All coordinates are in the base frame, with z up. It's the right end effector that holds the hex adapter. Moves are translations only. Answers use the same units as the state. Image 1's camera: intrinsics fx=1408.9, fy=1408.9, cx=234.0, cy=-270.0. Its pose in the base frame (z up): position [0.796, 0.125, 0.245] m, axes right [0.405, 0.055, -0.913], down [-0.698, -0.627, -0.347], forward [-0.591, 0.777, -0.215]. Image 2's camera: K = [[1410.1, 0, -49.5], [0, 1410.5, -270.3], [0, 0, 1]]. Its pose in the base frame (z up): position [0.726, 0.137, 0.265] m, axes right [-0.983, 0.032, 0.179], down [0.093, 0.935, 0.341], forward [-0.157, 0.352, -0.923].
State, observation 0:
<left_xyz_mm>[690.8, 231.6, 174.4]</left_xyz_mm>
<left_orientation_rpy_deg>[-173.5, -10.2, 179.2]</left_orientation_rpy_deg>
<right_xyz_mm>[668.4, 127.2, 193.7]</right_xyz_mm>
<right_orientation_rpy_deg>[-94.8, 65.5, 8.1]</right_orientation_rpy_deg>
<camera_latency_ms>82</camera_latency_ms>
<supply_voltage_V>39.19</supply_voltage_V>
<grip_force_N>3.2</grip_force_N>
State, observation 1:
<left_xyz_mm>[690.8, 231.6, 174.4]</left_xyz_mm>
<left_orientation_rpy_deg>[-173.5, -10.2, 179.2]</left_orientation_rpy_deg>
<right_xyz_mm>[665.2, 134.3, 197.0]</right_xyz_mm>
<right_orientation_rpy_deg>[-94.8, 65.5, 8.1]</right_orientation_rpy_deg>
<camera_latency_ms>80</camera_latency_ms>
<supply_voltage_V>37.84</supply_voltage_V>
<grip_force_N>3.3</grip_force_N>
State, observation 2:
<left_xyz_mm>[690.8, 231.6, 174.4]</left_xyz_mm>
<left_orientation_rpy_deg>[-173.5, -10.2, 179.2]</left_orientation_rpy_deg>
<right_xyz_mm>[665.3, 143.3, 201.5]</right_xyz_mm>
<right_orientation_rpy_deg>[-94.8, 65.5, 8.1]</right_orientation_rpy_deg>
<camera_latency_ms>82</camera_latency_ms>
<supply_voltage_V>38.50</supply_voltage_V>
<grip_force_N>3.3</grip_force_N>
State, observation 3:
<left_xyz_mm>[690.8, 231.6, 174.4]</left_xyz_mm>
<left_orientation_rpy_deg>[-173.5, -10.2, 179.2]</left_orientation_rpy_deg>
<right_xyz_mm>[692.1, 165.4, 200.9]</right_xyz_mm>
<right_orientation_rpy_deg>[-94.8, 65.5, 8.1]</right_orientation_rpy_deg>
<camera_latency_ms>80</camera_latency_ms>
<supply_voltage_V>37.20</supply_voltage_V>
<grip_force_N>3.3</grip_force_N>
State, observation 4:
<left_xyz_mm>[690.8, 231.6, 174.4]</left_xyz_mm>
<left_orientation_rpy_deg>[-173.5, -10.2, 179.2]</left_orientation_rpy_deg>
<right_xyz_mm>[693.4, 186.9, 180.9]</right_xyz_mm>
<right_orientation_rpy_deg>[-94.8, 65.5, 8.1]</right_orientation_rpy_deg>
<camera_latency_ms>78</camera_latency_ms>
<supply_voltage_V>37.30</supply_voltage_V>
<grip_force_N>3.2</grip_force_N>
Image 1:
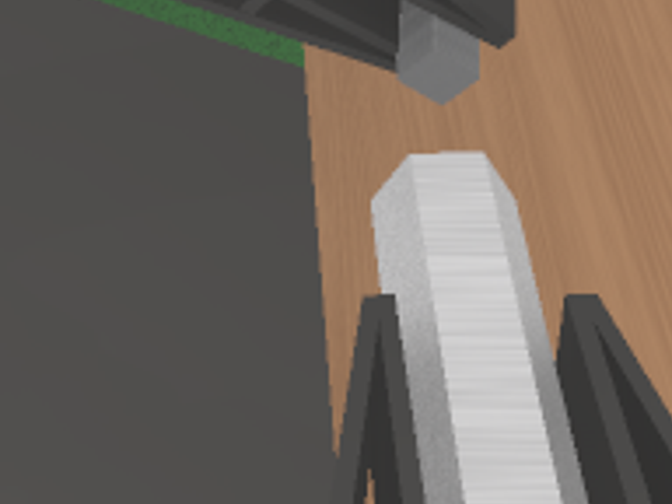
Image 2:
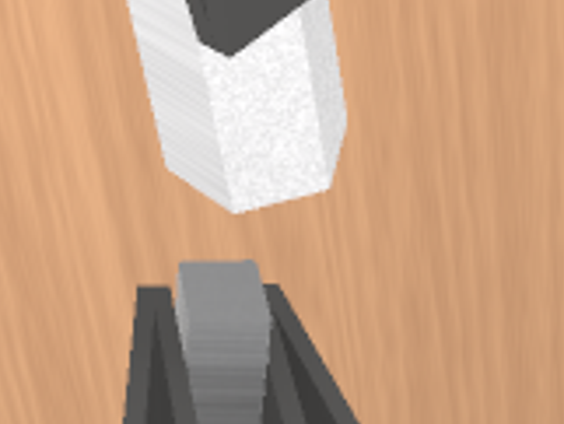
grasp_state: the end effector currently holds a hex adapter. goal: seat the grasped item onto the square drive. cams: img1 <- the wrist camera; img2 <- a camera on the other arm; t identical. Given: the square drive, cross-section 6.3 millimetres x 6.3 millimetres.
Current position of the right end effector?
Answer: [693.4, 186.9, 180.9]
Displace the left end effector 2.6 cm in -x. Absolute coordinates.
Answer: [664.8, 231.6, 174.4]
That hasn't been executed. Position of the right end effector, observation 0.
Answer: [668.4, 127.2, 193.7]
